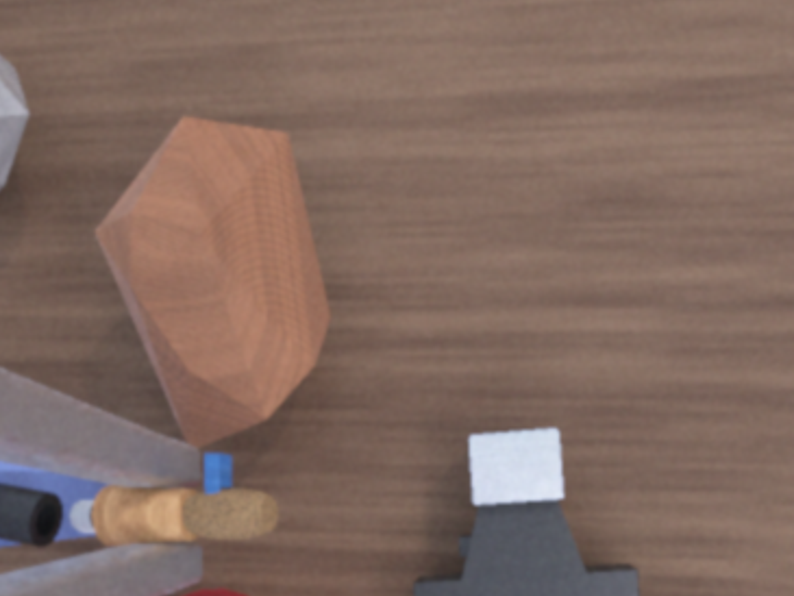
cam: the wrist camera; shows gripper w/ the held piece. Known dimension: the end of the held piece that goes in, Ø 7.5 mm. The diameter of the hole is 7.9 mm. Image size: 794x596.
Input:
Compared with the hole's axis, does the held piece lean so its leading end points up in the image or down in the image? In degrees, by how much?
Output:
Down, 10 degrees

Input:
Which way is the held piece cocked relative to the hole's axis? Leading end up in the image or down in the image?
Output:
Down

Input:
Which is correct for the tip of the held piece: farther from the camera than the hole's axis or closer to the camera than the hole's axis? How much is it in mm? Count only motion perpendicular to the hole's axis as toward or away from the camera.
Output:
Farther, 2.7 mm

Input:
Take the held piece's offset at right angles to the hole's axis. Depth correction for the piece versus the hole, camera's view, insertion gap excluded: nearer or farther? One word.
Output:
nearer

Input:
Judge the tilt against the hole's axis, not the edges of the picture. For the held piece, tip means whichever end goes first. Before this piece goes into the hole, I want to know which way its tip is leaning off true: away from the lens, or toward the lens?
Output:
Away from the lens

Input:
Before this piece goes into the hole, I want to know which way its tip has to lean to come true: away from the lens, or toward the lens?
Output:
Toward the lens

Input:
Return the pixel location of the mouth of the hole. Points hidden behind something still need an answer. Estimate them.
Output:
(46, 520)

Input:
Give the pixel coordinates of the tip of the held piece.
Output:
(79, 516)

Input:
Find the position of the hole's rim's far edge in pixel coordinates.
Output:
(56, 521)

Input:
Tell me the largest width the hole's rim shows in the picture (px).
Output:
35 px

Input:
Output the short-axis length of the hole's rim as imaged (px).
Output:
20 px

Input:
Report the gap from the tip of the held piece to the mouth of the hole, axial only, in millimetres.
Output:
6.0 mm

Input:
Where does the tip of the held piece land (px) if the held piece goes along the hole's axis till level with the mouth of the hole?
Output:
(55, 511)
